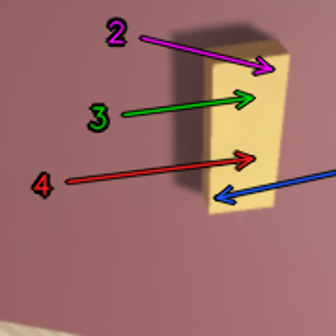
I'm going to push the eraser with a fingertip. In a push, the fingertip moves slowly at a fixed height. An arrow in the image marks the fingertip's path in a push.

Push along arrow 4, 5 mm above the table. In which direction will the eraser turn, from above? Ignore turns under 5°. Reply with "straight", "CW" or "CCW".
CCW
